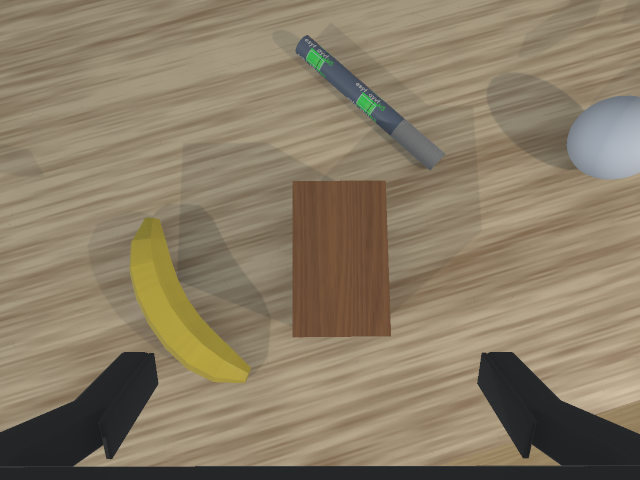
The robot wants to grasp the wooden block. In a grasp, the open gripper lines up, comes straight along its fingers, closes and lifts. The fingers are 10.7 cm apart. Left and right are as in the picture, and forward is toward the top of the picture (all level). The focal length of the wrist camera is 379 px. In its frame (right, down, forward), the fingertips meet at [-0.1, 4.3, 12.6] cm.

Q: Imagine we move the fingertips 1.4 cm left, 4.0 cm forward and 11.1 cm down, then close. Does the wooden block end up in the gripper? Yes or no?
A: No

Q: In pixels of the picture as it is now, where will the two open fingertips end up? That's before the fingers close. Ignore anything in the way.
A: [211, 269] and [380, 269]
